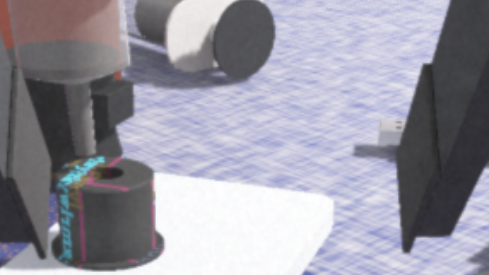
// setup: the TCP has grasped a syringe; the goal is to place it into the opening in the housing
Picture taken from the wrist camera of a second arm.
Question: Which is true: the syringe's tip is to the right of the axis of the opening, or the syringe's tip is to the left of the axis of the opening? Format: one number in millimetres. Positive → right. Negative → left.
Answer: -4.0
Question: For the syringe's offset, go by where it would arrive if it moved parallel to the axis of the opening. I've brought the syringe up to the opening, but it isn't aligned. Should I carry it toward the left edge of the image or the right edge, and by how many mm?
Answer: The right edge, 4.0 mm
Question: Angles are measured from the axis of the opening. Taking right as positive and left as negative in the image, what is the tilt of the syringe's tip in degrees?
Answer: 4.0°
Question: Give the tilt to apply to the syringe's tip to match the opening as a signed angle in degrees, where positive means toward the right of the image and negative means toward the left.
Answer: -4.0°
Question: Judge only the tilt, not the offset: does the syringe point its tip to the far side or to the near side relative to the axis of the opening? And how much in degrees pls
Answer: Near side, 3.6 degrees
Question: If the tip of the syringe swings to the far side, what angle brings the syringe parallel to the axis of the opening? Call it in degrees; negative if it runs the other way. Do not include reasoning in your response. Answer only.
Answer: 3.6
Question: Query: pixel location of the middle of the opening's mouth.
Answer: (105, 173)
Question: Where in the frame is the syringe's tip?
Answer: (85, 153)
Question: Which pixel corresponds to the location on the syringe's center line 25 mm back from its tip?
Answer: (70, 36)
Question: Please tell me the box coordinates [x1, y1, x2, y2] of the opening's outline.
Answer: [86, 166, 124, 179]
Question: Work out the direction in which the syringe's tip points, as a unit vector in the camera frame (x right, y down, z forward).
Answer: [0.06, 0.90, 0.43]
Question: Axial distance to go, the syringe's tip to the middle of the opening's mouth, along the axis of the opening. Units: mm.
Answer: 3.8 mm
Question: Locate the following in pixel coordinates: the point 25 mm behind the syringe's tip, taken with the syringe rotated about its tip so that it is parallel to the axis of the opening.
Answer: (79, 37)
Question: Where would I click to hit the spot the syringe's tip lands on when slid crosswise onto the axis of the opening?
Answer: (104, 156)
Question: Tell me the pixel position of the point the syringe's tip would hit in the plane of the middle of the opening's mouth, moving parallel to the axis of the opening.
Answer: (86, 169)
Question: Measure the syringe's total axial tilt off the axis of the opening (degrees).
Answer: 5.4 degrees
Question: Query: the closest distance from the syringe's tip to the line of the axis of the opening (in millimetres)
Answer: 4.7 mm
